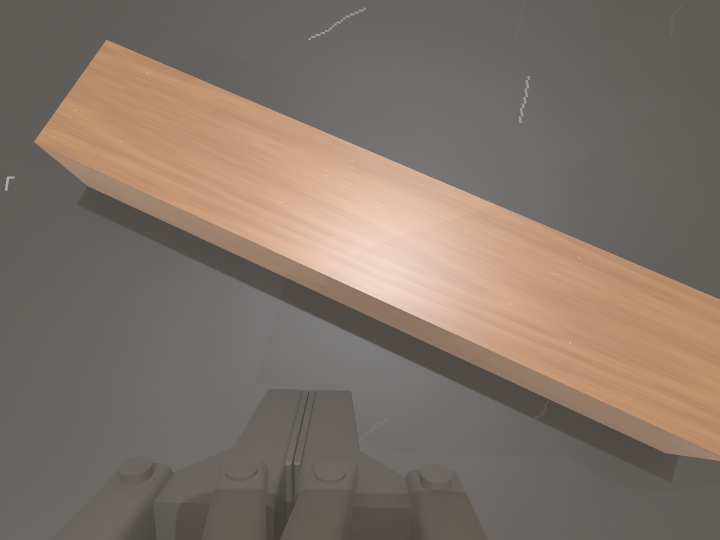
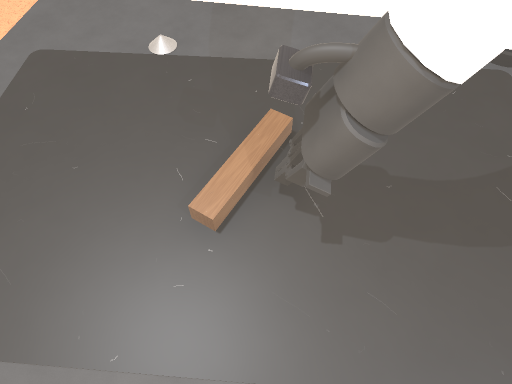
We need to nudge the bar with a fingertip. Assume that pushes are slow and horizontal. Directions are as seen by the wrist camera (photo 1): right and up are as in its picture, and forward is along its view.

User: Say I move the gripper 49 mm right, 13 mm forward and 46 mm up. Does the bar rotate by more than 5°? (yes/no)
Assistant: yes

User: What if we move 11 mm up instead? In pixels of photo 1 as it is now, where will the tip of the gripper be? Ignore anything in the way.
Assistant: [309, 375]

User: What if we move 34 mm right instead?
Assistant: [471, 427]
